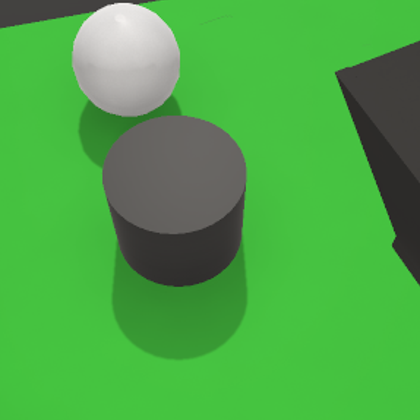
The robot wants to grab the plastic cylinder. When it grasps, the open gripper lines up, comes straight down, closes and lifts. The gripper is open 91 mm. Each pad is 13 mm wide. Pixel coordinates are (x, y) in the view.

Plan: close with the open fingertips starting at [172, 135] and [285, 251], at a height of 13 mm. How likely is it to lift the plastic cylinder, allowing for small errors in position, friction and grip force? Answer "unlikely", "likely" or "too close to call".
too close to call
